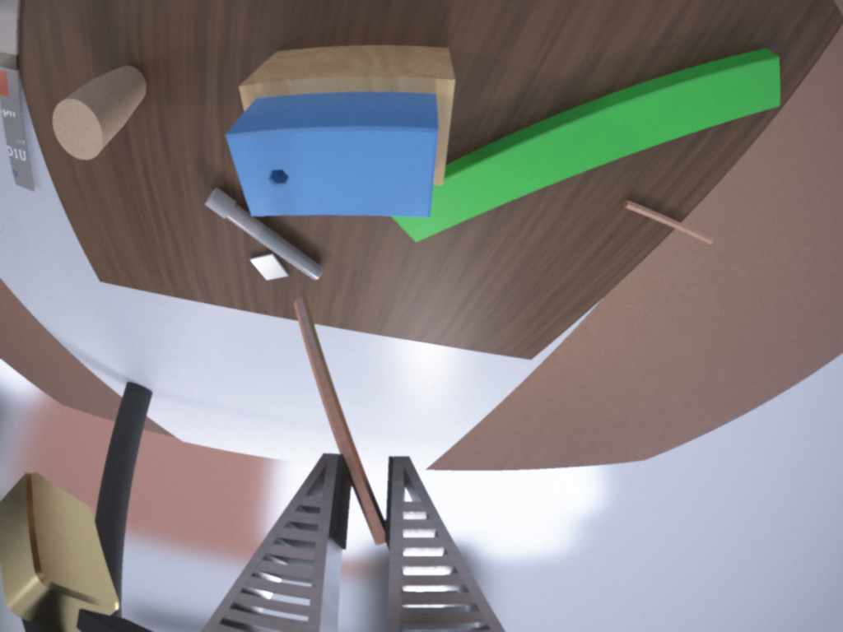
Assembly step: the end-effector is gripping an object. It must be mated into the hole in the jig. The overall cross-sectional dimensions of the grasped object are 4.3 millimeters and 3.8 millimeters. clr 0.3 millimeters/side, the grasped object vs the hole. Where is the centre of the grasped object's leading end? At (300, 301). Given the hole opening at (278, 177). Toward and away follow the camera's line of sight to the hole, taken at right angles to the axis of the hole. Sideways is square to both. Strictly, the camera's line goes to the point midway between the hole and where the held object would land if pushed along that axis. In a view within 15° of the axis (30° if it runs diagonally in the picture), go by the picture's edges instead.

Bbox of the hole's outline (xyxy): [269, 170, 287, 184]
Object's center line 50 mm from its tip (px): (350, 458)
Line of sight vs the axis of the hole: 40°
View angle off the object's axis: 52°
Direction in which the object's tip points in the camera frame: [-0.40, -0.78, 0.49]
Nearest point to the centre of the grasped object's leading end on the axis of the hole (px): (265, 205)
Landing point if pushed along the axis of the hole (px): (306, 274)

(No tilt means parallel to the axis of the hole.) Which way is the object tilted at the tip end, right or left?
Left

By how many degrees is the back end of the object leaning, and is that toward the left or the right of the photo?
21°, toward the right.

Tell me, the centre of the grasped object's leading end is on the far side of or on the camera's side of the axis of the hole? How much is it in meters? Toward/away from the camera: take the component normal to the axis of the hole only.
Far side, 0.0339 m

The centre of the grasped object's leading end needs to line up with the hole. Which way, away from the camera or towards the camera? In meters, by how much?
Towards, 0.0339 m
